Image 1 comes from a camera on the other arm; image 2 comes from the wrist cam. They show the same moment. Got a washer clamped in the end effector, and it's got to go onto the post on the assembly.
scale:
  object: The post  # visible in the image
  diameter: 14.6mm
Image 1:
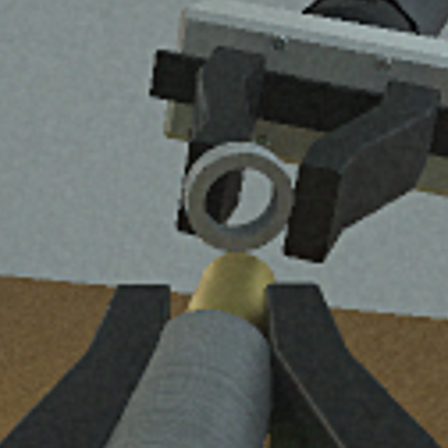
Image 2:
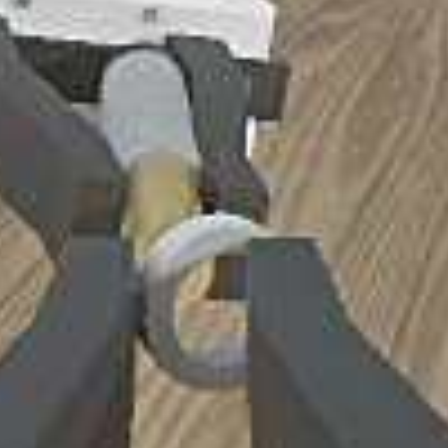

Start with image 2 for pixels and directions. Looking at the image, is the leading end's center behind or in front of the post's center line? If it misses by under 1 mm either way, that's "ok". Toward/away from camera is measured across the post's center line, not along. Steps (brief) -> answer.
Image 2: leading end at (210, 294), post at (168, 268)
Image 1: leading end at (241, 203), post at (238, 288)
Let g be the gap along the axis, d the offset away from image 2's camera, and s the offset to the right in image 2
s ≈ 5.4 mm
In image 2 it looks 4.4 mm out along the axis: 0.38 g + 0.92 d - 0.03 s = 4.4
In image 1 it looks 17.1 mm out along the axis: 0.39 g - 0.92 d + 0.01 s = 17.1
Solving: g = 28.1 mm, d = -6.6 mm
Answer: In front

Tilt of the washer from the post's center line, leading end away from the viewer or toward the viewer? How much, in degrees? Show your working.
Leading end at (210, 294)
10 mm back along its center line: (239, 319)
If it were straight, that would be at (216, 325)
The difference has a component of 0.7 px toward the viewer
At about 7.04 px/mm, that's 0.7 / 7.04 = 0.1 mm
Its back end leans asin(0.1 / 10) = 1° that way, so its leading end points away from the viewer
Answer: 1° away

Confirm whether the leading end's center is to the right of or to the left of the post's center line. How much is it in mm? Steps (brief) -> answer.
Leading end at (210, 294), post at (168, 268)
Gap along the axis ≈ 27.9 mm
Pushed straight on, it lands at (195, 224)
Its miss has a component of 33.7 px to the right
Scale that way ≈ 6.24 px/mm
Offset = 33.7 / 6.24 = 5.4 mm
Answer: 5.4 mm right

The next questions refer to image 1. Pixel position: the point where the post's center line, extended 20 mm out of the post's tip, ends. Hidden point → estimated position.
(251, 252)

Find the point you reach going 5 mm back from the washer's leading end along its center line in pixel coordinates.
(237, 194)

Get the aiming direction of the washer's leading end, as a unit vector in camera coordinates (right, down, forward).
[0.17, 0.33, -0.93]

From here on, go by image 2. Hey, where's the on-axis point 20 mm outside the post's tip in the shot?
(176, 321)

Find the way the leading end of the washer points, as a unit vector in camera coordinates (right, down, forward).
[-0.37, -0.14, 0.92]

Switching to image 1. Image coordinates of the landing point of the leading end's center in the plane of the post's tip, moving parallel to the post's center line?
(222, 247)

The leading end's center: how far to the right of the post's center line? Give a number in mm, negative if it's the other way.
-5.5
